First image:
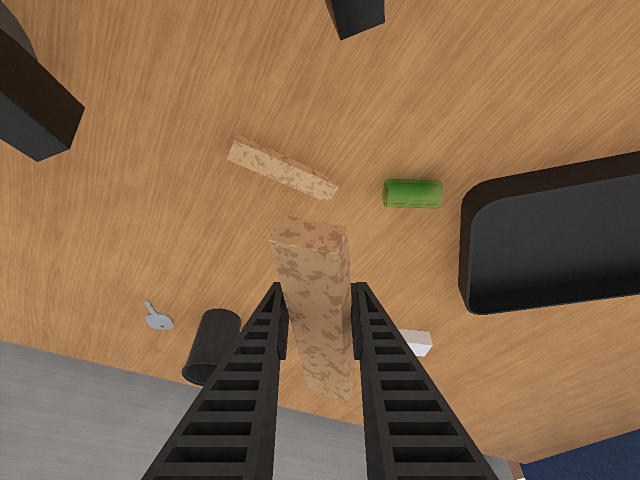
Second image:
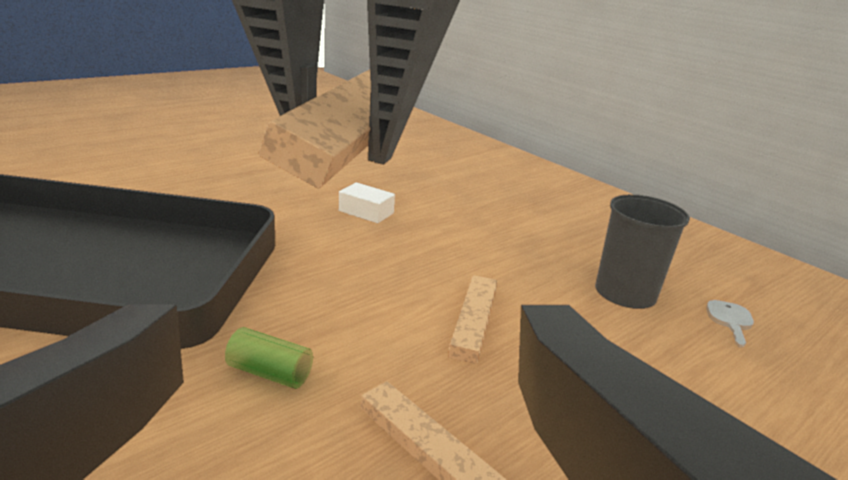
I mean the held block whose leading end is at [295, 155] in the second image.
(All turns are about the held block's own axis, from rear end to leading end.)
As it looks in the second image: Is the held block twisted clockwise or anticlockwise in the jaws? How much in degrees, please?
clockwise, 21 deg

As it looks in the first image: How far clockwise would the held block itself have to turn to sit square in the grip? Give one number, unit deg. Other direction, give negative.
-21

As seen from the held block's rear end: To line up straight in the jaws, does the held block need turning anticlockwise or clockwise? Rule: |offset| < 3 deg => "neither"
clockwise

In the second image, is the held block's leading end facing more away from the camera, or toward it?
toward

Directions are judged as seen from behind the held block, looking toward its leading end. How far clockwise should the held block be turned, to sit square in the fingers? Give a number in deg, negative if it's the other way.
+21
